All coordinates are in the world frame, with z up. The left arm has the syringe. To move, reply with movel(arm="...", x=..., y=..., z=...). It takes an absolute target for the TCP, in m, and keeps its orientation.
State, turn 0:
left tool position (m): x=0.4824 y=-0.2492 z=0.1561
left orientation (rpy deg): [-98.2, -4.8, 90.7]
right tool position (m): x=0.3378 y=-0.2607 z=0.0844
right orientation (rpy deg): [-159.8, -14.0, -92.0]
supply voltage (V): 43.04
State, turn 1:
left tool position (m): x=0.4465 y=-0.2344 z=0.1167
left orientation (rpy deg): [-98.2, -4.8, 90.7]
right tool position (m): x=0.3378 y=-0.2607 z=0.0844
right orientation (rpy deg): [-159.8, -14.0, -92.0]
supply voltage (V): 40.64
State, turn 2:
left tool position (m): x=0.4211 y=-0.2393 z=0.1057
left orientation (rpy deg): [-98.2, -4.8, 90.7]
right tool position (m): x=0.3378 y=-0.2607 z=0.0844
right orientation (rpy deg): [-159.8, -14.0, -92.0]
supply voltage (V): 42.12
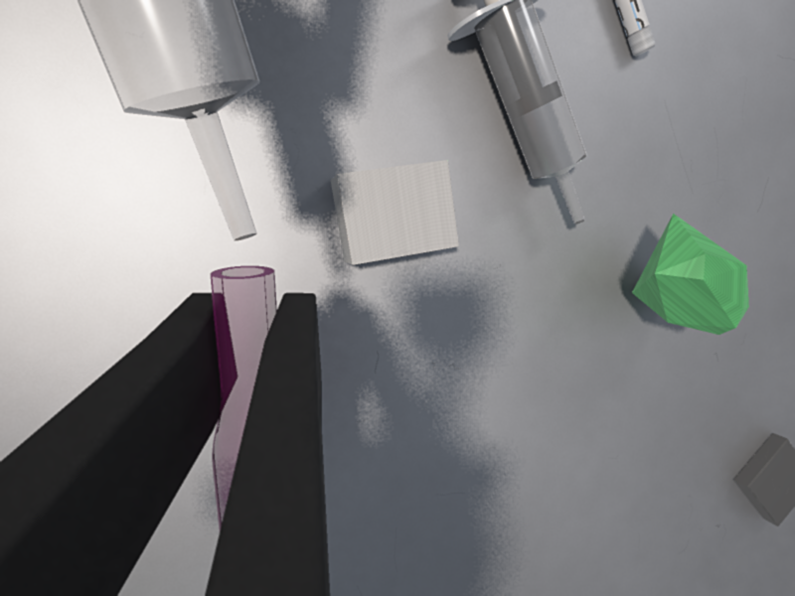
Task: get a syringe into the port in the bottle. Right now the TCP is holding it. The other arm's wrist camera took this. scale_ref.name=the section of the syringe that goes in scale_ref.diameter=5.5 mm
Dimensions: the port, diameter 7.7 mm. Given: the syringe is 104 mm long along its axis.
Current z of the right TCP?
0.0844
